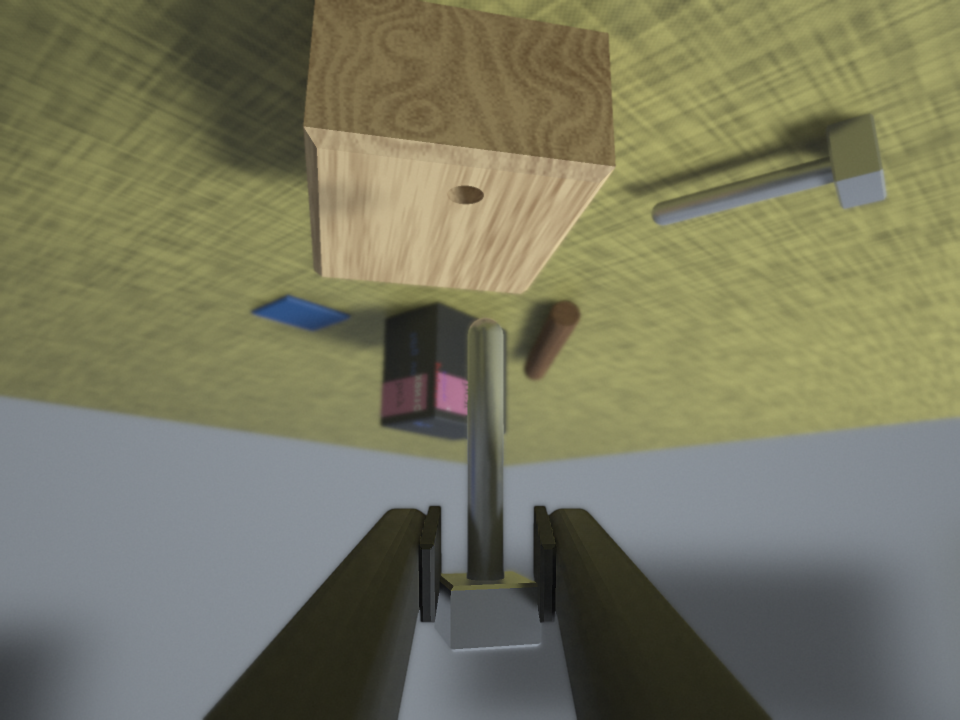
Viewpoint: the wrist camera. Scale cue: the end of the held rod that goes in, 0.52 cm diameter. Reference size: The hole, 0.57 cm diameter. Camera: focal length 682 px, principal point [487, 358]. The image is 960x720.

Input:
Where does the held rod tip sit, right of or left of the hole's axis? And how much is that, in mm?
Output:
right, 3 mm

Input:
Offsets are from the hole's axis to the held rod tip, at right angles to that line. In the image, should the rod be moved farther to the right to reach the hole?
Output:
No

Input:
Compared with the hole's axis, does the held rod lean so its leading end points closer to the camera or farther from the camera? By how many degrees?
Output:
closer, 7.0°

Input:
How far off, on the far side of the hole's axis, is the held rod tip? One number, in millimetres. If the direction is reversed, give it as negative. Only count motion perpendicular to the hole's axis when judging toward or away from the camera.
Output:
0
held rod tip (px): [485, 318]
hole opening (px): [465, 195]
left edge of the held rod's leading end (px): [477, 318]
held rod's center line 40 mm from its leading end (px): [485, 603]
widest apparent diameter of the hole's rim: 37 px
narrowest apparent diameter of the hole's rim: 19 px
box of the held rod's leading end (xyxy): [477, 316, 493, 320]
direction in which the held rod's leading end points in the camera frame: [0.00, -0.99, 0.16]
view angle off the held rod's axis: 77.4°
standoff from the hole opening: 20 mm
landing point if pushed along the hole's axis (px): [486, 196]
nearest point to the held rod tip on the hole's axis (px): [463, 317]
